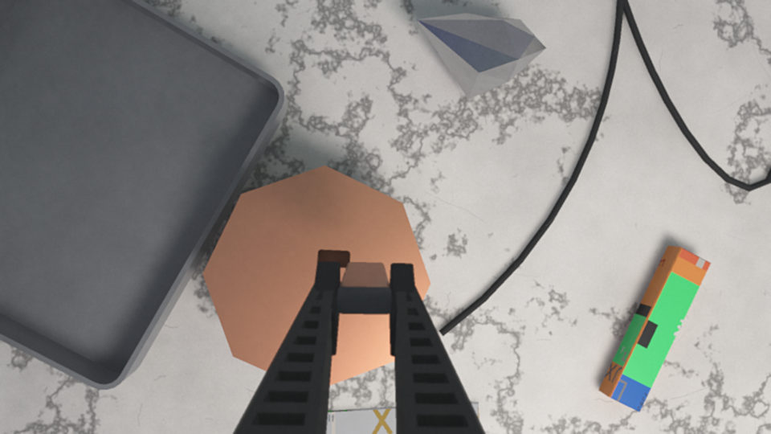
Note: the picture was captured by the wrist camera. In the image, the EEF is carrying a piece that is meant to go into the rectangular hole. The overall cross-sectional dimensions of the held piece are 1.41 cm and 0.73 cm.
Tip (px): (365, 271)
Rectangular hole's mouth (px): (333, 258)
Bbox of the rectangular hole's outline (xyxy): [317, 249, 350, 267]
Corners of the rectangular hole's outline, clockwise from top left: (317, 249), (350, 251), (349, 267), (317, 266)
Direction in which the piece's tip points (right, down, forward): [-0.03, -0.02, 1.00]
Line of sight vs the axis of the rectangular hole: 5 degrees

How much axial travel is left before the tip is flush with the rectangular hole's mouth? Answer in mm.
Can't tell exactly when looking along the axis: about 25 to 52 mm. A side view would settle it.
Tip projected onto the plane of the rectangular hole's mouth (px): (359, 262)

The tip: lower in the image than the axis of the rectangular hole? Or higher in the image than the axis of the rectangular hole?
Lower

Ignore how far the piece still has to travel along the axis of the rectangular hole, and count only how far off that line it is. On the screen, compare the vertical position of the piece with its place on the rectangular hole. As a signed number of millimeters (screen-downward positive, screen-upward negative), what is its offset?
+2 mm

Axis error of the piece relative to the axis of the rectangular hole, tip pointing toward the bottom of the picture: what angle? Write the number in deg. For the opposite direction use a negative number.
0

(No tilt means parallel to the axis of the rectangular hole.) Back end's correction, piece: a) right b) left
a

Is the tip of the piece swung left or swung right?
It's swung right.
